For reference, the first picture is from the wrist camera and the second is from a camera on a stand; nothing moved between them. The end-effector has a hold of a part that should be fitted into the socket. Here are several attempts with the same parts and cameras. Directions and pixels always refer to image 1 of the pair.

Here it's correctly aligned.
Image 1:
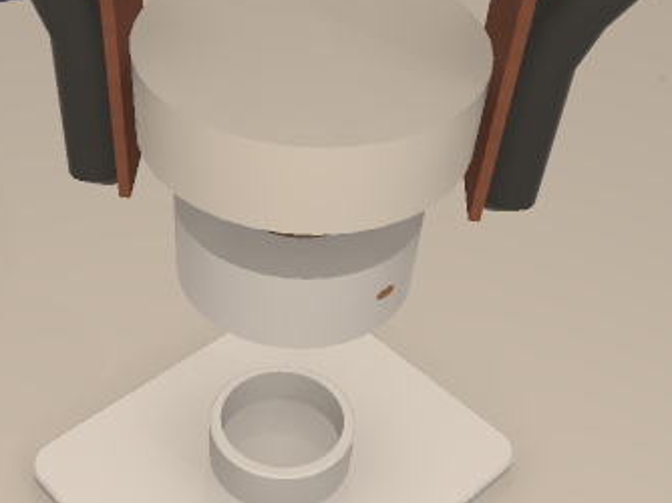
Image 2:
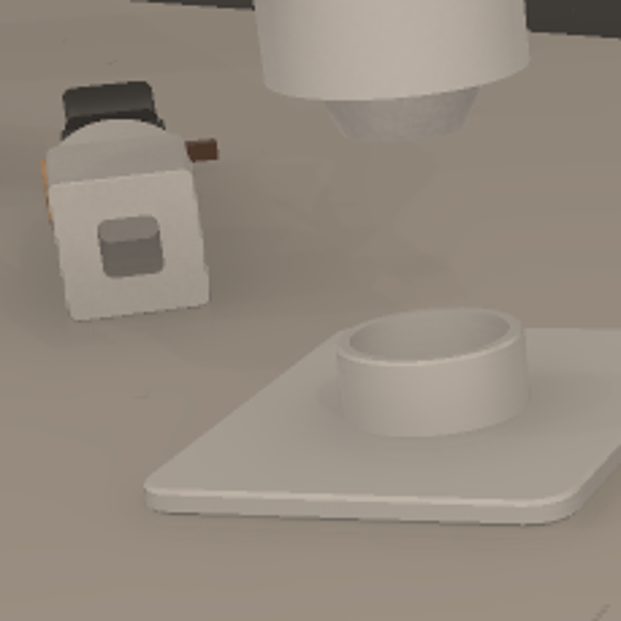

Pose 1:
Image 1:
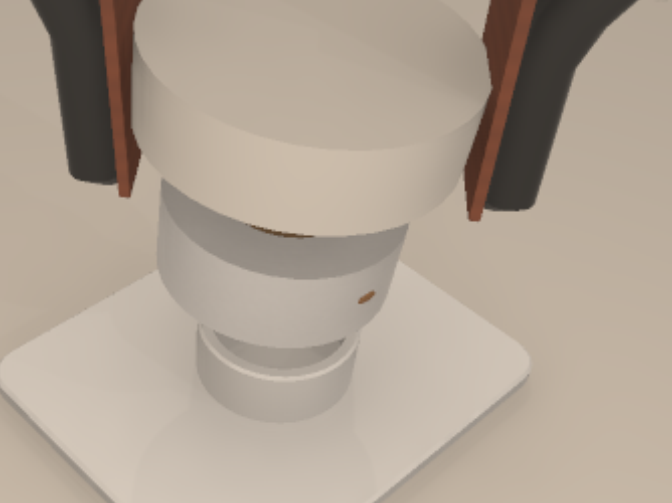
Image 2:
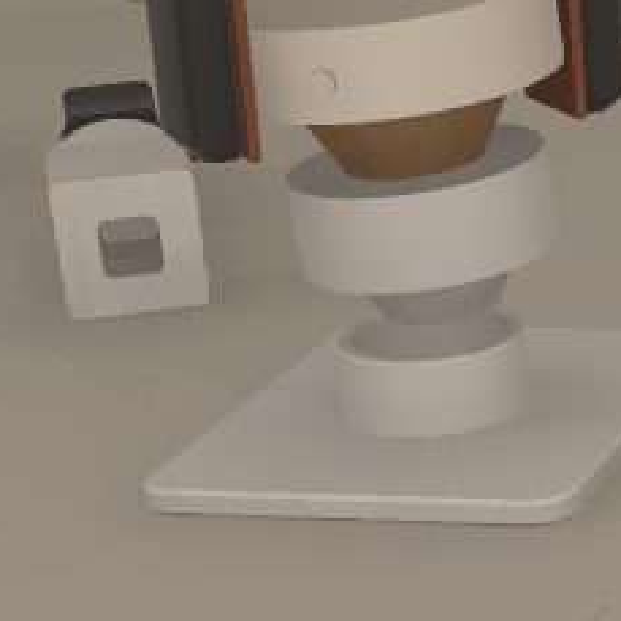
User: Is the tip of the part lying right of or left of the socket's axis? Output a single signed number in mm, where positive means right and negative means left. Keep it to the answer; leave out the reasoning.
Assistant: -1.9
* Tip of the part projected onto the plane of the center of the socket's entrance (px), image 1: (265, 315)

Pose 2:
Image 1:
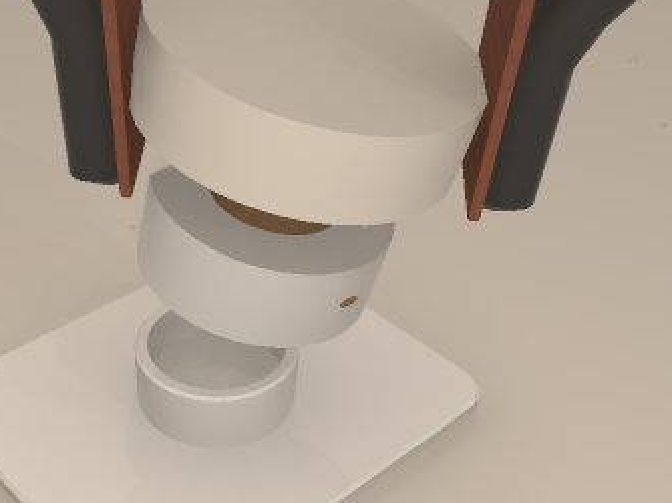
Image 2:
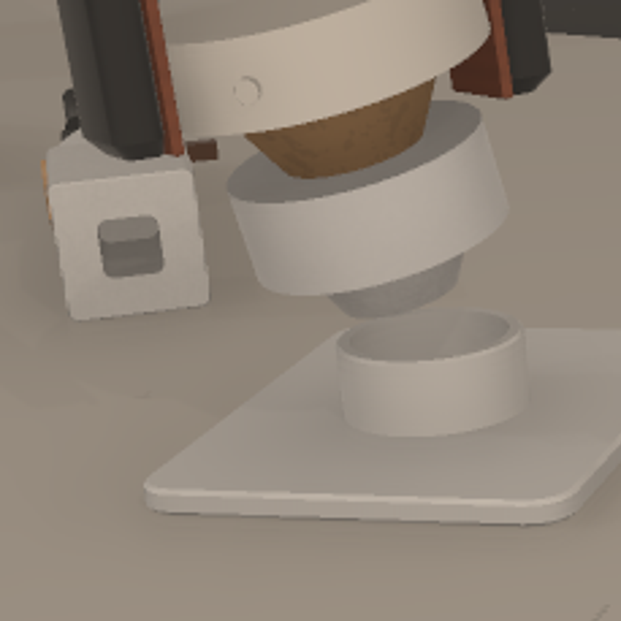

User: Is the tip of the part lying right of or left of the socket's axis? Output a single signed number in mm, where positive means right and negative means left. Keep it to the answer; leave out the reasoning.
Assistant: 3.3

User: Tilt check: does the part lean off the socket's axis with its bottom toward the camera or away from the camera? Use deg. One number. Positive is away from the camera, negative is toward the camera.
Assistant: 1
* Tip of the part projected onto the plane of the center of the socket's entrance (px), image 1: (241, 338)

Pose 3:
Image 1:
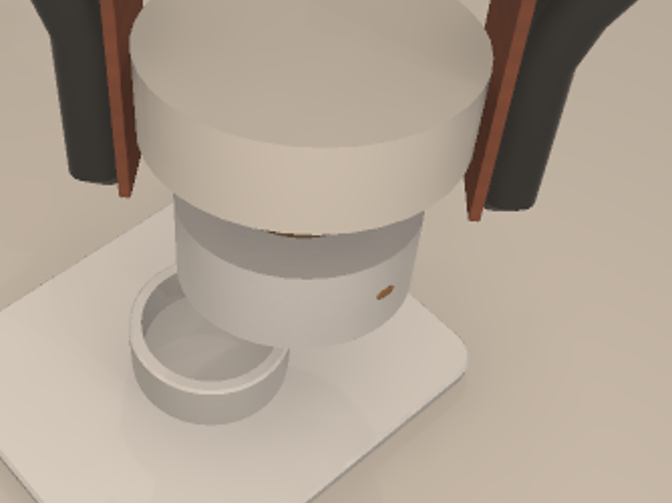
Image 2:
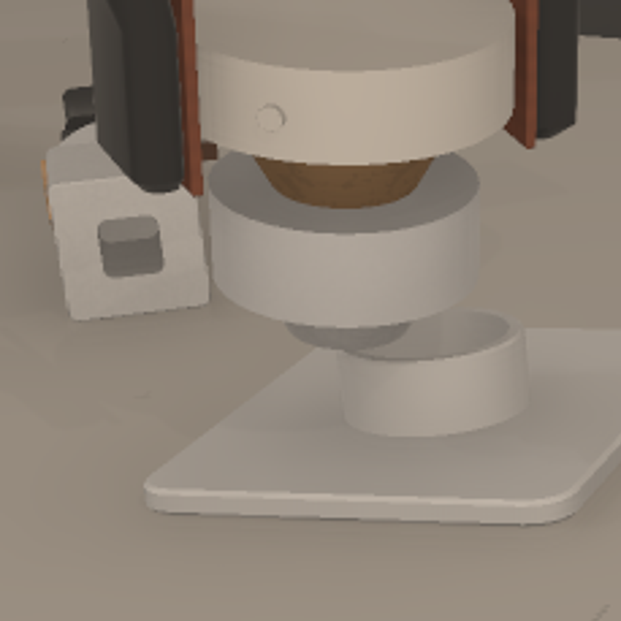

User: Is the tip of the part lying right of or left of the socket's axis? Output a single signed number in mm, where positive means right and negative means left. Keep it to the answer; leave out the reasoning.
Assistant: 10.3

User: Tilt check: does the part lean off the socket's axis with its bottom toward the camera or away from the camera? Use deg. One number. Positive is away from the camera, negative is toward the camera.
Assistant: -11
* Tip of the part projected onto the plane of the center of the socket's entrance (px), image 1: (288, 316)

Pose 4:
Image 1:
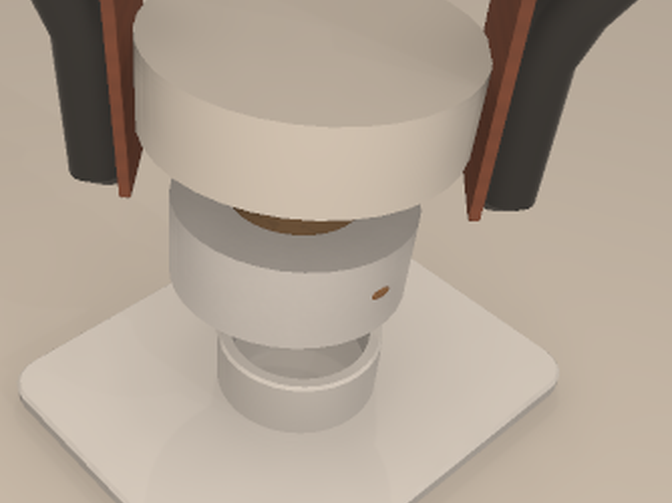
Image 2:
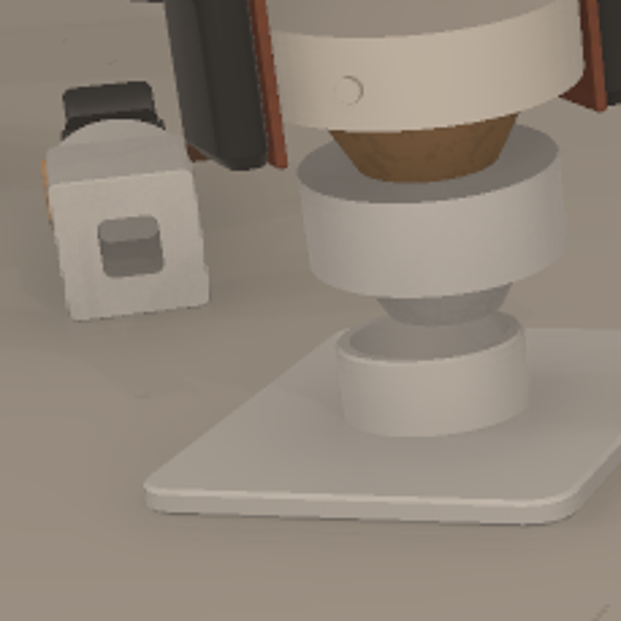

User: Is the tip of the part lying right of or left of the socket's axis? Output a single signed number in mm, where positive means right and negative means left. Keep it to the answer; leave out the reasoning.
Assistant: -2.4

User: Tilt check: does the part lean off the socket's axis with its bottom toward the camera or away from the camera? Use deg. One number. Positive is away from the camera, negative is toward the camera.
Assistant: -5
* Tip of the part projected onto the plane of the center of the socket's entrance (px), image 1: (281, 325)
